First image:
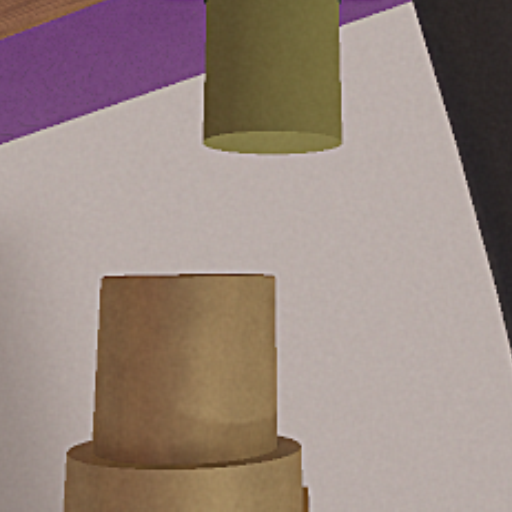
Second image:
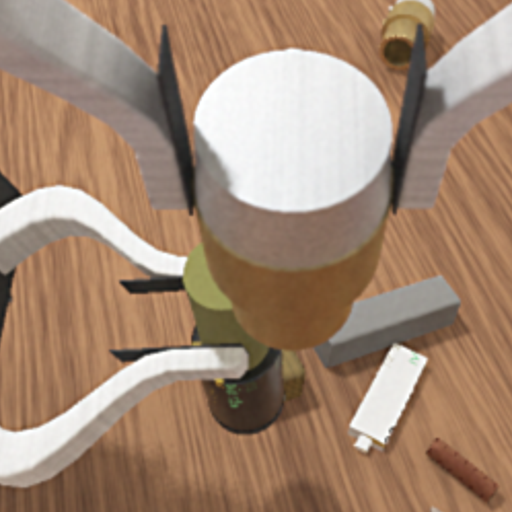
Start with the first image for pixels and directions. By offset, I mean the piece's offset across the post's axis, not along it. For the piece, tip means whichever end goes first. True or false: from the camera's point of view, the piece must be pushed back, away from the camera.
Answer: False
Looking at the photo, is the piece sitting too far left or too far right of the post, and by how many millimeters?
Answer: Too far left, 11.3 mm
